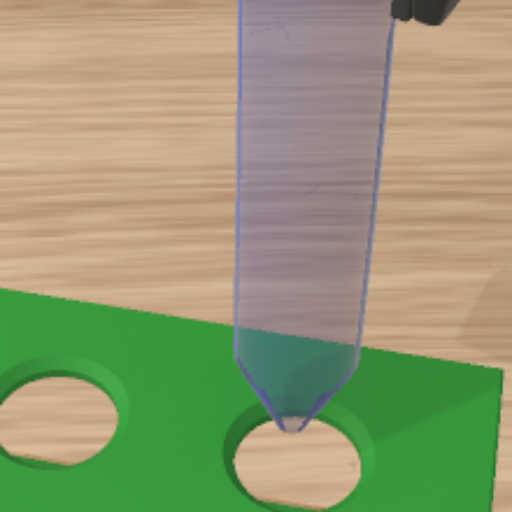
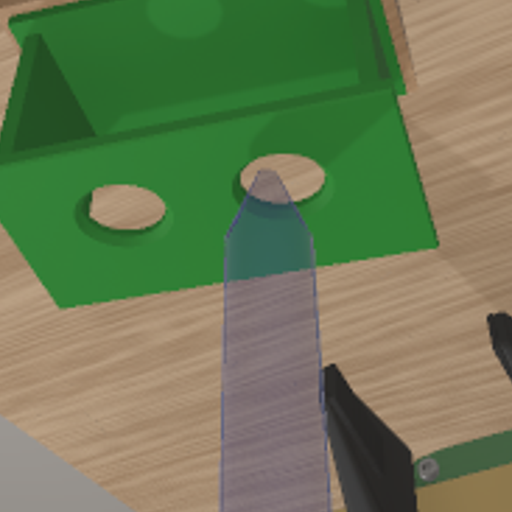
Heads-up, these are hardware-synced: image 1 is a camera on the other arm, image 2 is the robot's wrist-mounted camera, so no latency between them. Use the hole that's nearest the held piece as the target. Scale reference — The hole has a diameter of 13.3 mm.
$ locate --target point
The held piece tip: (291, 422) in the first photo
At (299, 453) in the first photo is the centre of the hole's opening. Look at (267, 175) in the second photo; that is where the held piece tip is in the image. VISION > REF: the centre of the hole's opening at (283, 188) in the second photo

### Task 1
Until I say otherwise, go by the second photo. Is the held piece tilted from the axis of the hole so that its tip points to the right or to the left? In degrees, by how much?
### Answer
right, 1°

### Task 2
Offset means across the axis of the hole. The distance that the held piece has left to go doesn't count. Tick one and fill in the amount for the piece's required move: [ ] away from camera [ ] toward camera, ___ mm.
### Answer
Away from camera, 3.3 mm

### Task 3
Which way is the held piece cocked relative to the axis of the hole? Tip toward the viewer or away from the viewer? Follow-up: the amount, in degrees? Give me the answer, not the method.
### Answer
0°
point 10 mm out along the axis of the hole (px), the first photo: (306, 389)
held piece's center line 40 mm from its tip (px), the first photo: (311, 114)
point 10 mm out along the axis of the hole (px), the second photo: (286, 247)
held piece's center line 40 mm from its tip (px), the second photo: (274, 470)
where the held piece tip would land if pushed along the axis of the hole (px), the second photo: (267, 174)
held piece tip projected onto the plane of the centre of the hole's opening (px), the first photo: (291, 423)

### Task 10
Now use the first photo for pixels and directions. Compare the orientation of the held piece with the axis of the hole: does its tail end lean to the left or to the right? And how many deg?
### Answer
left, 1°
